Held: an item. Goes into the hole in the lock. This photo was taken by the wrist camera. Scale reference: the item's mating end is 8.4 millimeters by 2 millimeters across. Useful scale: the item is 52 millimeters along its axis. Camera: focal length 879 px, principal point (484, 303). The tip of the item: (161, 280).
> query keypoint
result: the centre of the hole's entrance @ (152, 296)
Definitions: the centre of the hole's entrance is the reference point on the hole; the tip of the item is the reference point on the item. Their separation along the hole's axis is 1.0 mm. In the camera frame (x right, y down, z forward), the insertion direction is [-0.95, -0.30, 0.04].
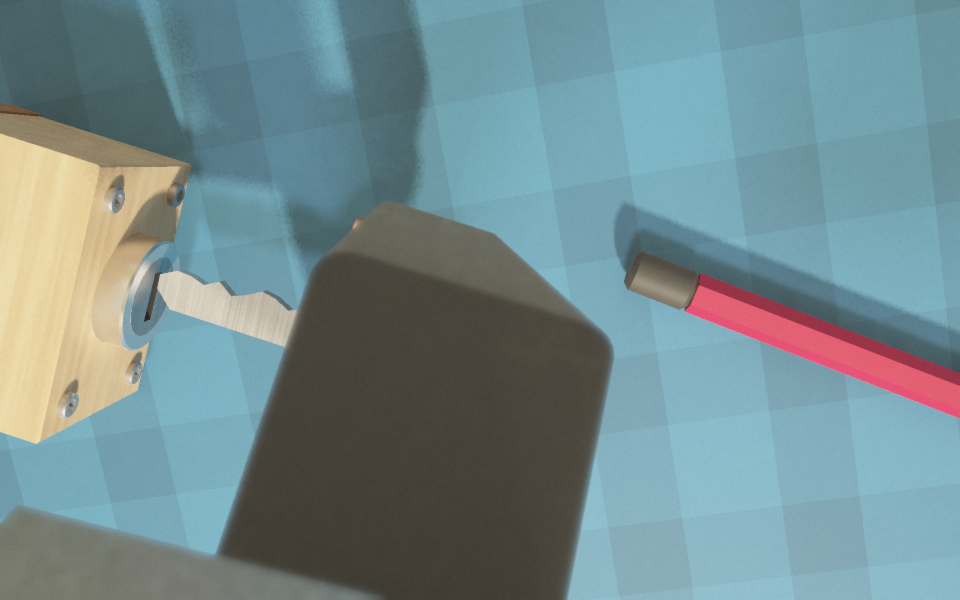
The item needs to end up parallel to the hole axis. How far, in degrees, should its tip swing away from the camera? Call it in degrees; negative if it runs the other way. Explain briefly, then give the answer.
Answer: If it were straight, the item would be seen about 68° from end-on
It's seen about 62° from end-on
Its tail end leans 68 - 62 = 6° closer to the camera, so its tip points farther from the camera
So: -6
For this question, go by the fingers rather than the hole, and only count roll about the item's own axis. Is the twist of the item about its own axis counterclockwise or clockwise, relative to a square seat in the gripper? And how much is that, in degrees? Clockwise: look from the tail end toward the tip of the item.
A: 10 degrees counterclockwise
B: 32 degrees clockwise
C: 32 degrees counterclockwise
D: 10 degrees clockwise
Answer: D
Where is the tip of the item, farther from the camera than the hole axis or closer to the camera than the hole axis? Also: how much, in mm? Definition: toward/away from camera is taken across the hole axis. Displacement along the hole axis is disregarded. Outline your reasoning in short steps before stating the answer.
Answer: Tip at (161, 280), hole at (152, 296)
Gap along the axis ≈ 1.0 mm
Pushed straight in, it lands at (156, 278)
Its miss has a component of 2.6 px closer to the camera
Scale that way ≈ 2.32 px/mm
Offset = 2.6 / 2.32 = 1.1 mm
So: 1.1 mm closer
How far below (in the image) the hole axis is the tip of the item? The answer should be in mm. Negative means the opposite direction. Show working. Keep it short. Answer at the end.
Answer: Tip at (161, 280), hole at (152, 296)
Gap along the axis ≈ 1.0 mm
Pushed straight in, it lands at (156, 278)
Its miss has a component of 18.1 px up in the image
Scale that way ≈ 5.78 px/mm
Offset = 18.1 / 5.78 = 3.1 mm
So: -3.1
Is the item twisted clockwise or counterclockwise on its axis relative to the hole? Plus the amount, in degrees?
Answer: 0 degrees
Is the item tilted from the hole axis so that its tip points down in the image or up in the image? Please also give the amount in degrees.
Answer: 0 degrees
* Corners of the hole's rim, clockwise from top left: (155, 273), (161, 271), (150, 319), (143, 321)
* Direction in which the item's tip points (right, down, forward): [-0.95, -0.29, 0.15]
